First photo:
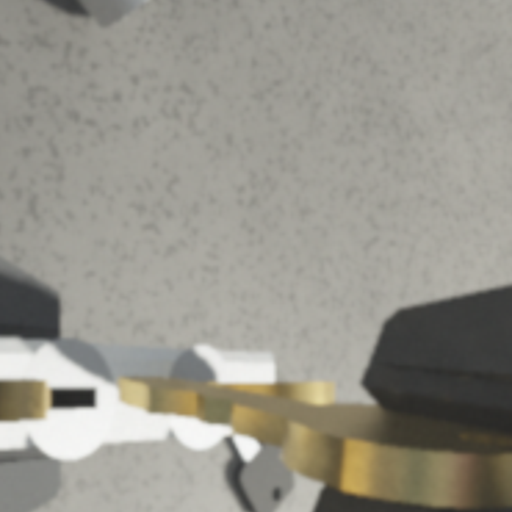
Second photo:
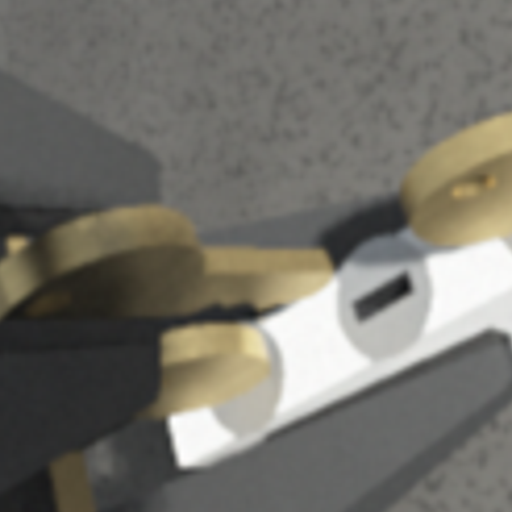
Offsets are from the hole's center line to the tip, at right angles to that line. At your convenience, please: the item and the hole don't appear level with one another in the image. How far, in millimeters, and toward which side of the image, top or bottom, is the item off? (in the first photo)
Toward the top, 1.1 mm
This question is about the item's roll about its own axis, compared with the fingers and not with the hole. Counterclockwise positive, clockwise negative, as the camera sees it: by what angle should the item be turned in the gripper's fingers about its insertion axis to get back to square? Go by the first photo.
-30°
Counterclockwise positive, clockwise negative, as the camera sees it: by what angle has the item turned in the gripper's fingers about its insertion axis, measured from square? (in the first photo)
30°
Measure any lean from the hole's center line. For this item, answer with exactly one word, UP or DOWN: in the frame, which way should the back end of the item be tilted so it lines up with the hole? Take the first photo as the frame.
UP
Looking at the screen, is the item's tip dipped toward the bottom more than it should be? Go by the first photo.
No
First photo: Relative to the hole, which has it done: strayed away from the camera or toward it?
toward
